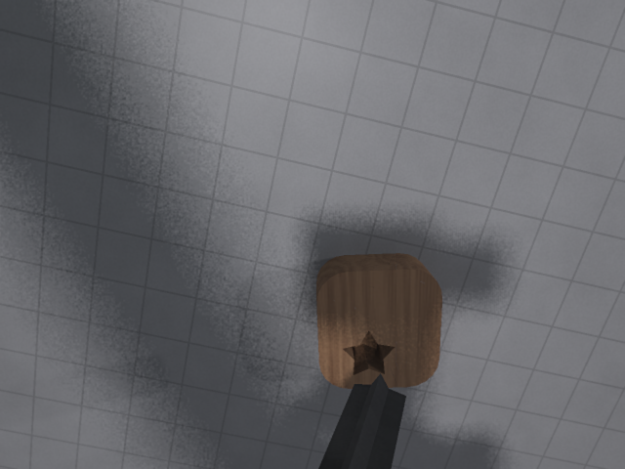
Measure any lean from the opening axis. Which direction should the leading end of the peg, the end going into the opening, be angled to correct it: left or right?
left
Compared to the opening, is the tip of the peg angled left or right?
Right.
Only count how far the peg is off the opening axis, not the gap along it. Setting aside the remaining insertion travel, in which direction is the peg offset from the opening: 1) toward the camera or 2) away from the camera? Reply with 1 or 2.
1
